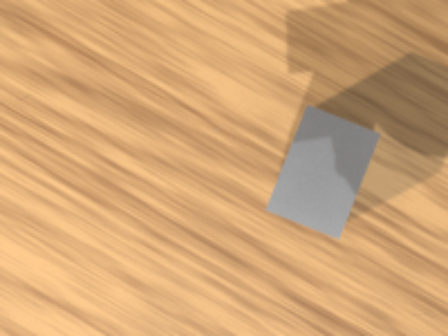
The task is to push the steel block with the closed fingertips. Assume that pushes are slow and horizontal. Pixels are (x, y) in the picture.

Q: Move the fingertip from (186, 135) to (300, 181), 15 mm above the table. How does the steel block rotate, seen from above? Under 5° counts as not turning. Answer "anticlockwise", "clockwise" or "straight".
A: anticlockwise
